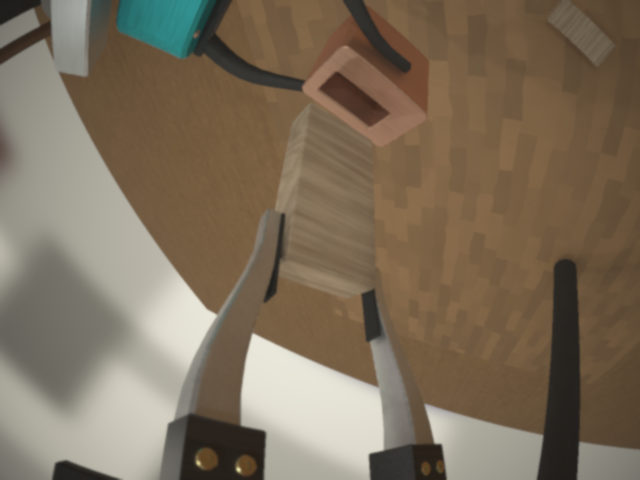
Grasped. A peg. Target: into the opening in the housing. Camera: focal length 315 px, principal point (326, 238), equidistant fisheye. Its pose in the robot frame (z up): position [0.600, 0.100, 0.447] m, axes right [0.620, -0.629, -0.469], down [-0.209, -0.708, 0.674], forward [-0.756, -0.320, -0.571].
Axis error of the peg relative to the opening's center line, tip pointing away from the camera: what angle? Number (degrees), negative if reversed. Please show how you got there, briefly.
Tip at (332, 130)
50 mm back along its center line: (327, 205)
If it were straight, that would be at (307, 206)
The difference has a component of 5.4 px toward the camera
At about 1.18 px/mm, that's 5.4 / 1.18 = 4.6 mm
Its back end leans asin(4.6 / 50) = 5° that way, so its tip points away from the camera
Answer: +5
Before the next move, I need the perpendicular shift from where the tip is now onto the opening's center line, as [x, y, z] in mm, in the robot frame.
[4.7, -4.4, -1.5]
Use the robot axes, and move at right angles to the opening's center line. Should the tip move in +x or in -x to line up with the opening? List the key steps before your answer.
Move right ≈ 6.4 mm, along [0.48, -0.83, -0.29]
Move away from the camera ≈ -1.9 mm, along [-0.88, -0.45, -0.16]
x: 6.4 × 0.48 + -1.9 × -0.88 = 4.7 mm
Answer: +x
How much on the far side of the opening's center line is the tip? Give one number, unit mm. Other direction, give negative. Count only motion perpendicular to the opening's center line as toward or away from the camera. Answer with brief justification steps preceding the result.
Tip at (332, 130), opening at (354, 101)
Gap along the axis ≈ 26.7 mm
Pushed straight in, it lands at (343, 100)
Its miss has a component of 2.5 px away from the camera
Scale that way ≈ 1.29 px/mm
Offset = 2.5 / 1.29 = 1.9 mm
Answer: +1.9
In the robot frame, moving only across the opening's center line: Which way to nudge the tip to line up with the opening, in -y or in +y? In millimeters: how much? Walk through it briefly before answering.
Move right ≈ 6.4 mm, along [0.48, -0.83, -0.29]
Move away from the camera ≈ -1.9 mm, along [-0.88, -0.45, -0.16]
y: 6.4 × -0.83 + -1.9 × -0.45 = -4.5 mm
Answer: -y, 4.5 mm
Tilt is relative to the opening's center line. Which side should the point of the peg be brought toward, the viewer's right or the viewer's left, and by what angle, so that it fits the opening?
The viewer's right, 9°
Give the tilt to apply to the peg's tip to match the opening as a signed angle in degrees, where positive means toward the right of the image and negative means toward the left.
+9°
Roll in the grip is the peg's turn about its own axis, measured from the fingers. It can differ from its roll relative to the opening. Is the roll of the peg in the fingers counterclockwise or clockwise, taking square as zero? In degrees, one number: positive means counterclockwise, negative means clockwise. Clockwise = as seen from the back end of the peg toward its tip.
0
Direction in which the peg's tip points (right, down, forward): [0.06, -0.86, 0.50]
